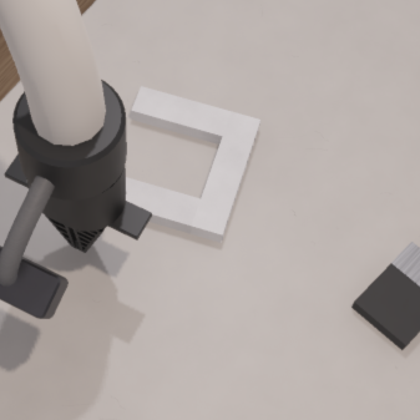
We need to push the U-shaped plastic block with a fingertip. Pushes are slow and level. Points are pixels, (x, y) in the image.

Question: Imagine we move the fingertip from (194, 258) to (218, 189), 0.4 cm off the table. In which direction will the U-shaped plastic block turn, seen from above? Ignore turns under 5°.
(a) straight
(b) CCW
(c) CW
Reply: b
